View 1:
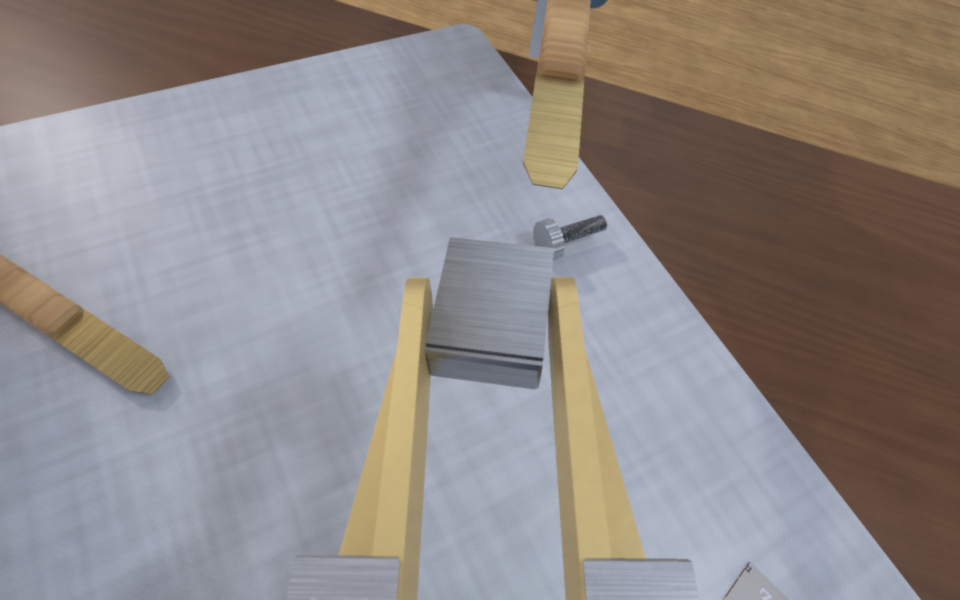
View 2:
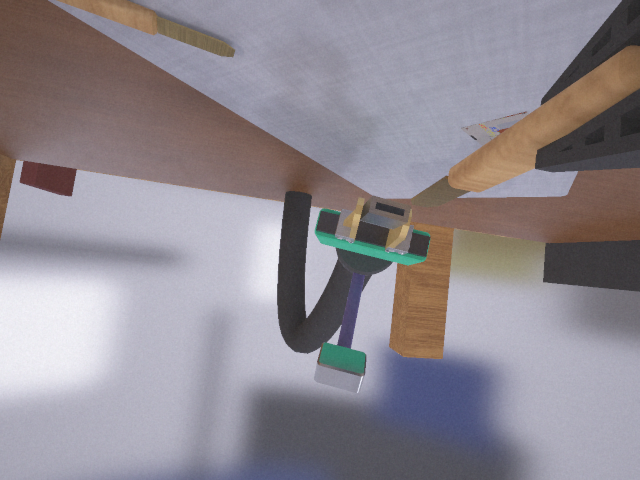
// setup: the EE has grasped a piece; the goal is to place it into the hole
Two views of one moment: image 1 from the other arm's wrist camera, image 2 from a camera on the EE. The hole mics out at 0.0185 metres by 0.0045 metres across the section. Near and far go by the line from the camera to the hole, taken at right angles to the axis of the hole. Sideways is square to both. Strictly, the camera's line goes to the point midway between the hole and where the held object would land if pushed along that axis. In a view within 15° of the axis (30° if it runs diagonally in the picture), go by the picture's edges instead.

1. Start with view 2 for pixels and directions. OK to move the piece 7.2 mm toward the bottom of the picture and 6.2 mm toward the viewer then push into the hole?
No. That move goes the wrong way. Roll the piece 5 deg clockwise, as seen from its back end. Move the piece 7.2 mm toward the top of the picture and 6.2 mm toward the viewer. Then push it straight in.
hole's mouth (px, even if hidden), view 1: (501, 256)
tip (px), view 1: (547, 186)
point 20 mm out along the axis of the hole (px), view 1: (510, 198)
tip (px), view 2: (419, 205)
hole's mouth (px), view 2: (390, 209)
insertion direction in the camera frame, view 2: [-0.07, 0.10, 0.99]
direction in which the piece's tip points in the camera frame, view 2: [-0.07, 0.10, 0.99]
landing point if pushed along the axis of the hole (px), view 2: (404, 213)
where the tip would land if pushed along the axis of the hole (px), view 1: (539, 259)
